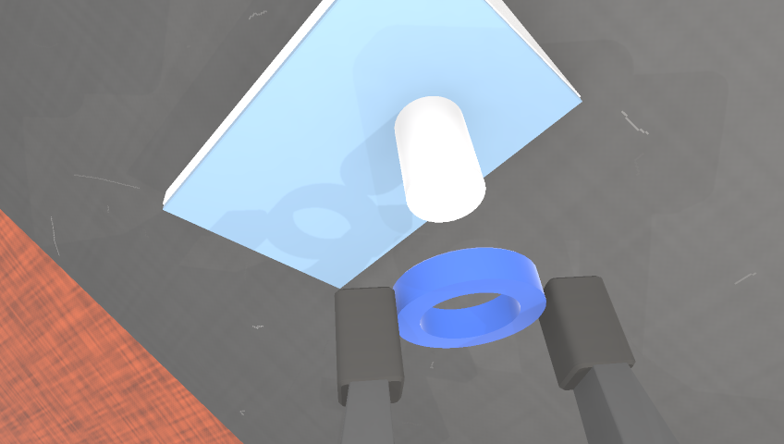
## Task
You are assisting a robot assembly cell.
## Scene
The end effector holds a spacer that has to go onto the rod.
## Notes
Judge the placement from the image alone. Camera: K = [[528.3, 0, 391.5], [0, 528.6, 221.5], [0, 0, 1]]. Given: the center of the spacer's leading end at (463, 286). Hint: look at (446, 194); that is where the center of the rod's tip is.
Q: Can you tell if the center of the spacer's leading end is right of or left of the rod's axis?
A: left

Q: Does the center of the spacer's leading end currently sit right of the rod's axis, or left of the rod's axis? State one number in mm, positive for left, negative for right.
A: 0.8

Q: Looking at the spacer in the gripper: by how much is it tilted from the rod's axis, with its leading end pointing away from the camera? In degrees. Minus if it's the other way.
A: -7

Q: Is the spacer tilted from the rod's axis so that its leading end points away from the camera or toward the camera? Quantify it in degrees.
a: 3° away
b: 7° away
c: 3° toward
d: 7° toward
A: d

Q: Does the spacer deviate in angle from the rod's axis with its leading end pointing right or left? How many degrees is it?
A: 1° right

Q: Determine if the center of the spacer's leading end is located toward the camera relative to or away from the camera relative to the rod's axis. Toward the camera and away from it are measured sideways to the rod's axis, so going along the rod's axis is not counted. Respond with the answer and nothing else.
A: away

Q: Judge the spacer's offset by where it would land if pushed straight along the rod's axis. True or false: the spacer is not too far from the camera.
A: False

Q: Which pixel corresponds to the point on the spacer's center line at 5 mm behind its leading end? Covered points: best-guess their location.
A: (469, 314)

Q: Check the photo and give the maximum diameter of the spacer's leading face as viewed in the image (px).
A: 147

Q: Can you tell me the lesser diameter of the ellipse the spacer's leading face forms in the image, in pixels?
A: 69

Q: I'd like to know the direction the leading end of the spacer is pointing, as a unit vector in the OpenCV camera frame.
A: [-0.10, -0.81, 0.58]

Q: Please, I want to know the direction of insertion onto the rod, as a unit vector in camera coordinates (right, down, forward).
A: [-0.10, -0.72, 0.68]

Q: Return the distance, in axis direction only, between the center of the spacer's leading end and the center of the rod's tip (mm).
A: 18.9

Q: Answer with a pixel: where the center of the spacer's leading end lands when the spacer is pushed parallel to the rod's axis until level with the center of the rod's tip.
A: (444, 206)

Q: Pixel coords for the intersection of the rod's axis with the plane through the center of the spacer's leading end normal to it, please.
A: (465, 275)

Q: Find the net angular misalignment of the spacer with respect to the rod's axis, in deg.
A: 7
